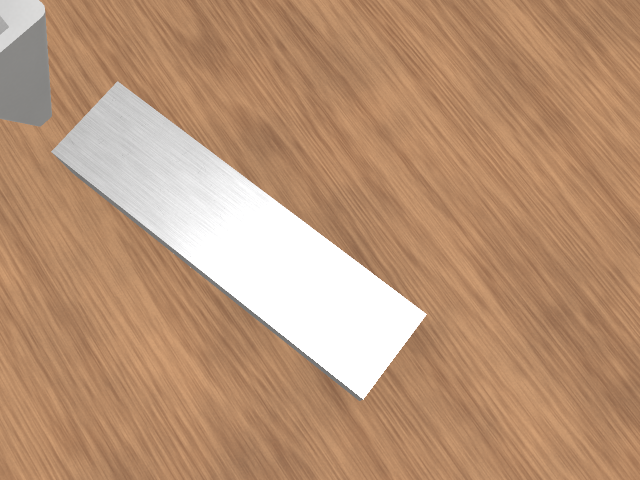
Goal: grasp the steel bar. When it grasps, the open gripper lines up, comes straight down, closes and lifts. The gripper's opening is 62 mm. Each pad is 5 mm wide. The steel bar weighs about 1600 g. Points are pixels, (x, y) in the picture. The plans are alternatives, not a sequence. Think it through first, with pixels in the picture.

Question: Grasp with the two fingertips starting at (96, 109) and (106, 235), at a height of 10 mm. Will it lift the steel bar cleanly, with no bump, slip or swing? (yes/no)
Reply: Way in: clear.
The fingers overlap it by 19 mm from their tips.
They meet a corner or a slope.
That's too steep for friction to hold.
Answer: no

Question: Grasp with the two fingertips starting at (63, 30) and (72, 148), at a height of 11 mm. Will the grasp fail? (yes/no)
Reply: Way in: a finger hits the steel bar at (64, 139).
Answer: yes
